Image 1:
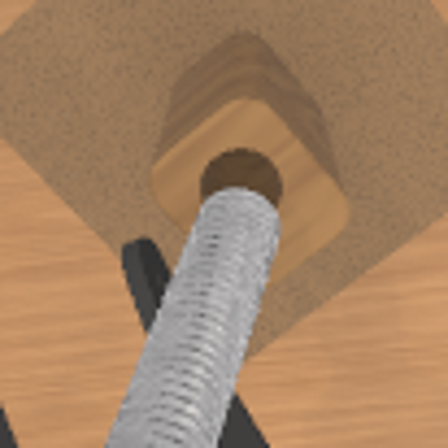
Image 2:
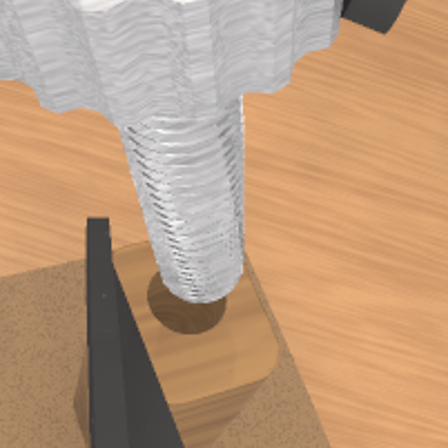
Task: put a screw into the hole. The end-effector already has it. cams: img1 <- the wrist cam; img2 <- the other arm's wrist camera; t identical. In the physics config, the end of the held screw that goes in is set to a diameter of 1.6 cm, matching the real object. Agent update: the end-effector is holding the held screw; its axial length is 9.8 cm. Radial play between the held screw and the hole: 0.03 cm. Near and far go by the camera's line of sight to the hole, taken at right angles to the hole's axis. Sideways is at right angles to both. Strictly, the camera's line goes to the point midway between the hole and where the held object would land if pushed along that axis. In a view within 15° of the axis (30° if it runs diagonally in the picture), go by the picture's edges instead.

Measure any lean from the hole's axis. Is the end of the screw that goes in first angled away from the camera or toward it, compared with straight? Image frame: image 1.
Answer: toward
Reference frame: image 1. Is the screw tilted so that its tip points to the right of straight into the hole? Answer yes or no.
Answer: yes
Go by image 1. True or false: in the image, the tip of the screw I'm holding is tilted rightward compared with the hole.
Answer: True
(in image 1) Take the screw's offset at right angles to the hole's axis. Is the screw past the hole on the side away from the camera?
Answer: Yes
